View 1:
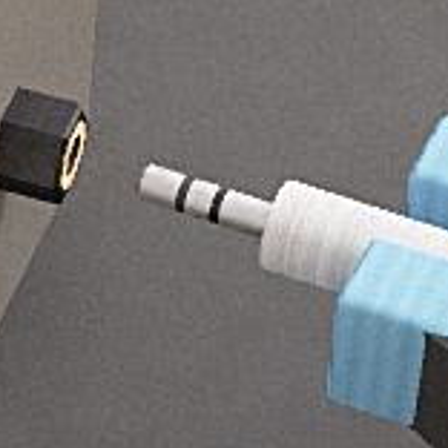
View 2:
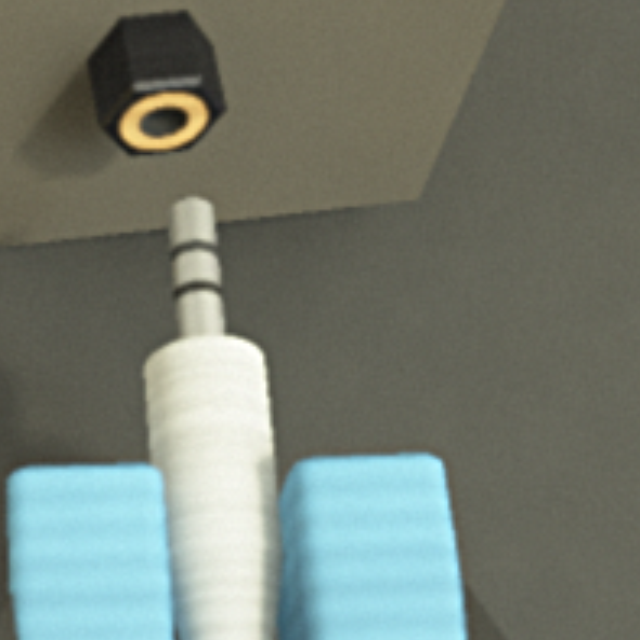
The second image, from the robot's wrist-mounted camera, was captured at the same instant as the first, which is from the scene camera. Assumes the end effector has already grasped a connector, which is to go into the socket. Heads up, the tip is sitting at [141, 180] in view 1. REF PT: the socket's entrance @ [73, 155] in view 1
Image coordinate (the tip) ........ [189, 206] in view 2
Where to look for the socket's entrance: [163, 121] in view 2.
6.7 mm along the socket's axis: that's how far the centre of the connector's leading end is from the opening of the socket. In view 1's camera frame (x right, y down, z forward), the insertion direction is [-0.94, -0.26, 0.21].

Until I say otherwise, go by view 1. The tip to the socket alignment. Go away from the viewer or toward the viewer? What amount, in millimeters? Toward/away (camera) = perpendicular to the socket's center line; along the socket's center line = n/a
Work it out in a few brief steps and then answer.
View 1: tip at [141, 180], socket at [73, 155]
View 2: tip at [189, 206], socket at [163, 121]
Let g be the gap along the axis, d the offset away from view 1's camera, and s the offset downward in view 1
s ≈ 0.6 mm
In view 1 it looks 7.0 mm out along the axis: 0.98 g + 0.2 d = 7.0
In view 2 it looks 0.7 mm across the axis (right is positive): 0.58 d - 0.81 s = 0.7
Solving: g = 6.7 mm, d = 2.0 mm
Answer: Toward, 2.0 mm

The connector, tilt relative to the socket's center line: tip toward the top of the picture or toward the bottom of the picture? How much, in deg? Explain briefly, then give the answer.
Tip at [141, 180]
20 mm back along its center line: [335, 243]
If it were straight, that would be at [342, 233]
The difference has a component of 11.3 px toward the bottom of the picture
At about 10.58 px/mm, that's 11.3 / 10.58 = 1.1 mm
Its back end leans asin(1.1 / 20) = 3° that way, so its tip points toward the top of the picture
Answer: Up, 3°

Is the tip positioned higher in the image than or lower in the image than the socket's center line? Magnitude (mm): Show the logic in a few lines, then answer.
Tip at [141, 180], socket at [73, 155]
Gap along the axis ≈ 6.7 mm
Pushed straight in, it lands at [75, 162]
Its miss has a component of 6.4 px toward the bottom of the picture
Scale that way ≈ 10.42 px/mm
Offset = 6.4 / 10.42 = 0.6 mm
Answer: Lower, 0.6 mm

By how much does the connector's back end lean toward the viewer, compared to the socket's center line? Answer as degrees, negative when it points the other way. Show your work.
If it were straight, the connector would be seen about 80° from end-on
It's seen about 75° from end-on
Its back end leans 80 - 75 = 5° toward the viewer, so its tip points away from the viewer
Answer: +5
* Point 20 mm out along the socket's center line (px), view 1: [273, 208]
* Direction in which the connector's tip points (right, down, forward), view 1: [-0.90, -0.31, 0.29]
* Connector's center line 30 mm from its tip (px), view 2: [221, 569]
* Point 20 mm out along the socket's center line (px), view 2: [208, 347]
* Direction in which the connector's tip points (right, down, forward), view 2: [-0.05, -0.93, 0.37]
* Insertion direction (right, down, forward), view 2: [-0.15, -0.93, 0.34]
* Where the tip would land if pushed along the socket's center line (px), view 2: [175, 135]

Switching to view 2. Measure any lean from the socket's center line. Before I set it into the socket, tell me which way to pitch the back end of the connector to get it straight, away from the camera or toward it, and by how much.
Away from the camera by 2°

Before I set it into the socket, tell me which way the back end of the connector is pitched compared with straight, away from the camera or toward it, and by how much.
Toward the camera by 2°
